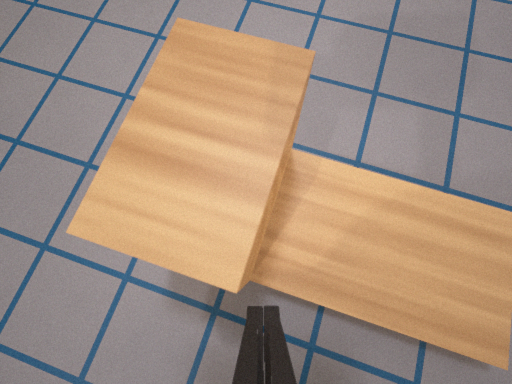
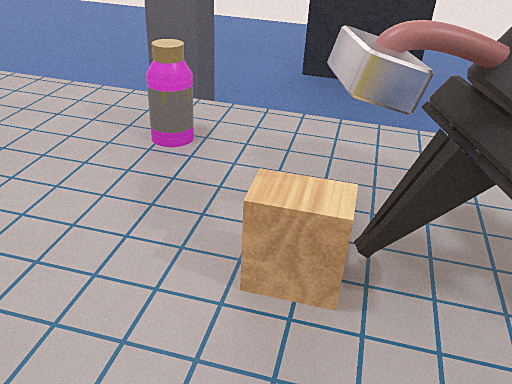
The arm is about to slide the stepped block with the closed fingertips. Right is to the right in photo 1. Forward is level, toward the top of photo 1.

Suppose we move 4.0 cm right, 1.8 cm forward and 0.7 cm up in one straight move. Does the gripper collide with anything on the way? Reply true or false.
false
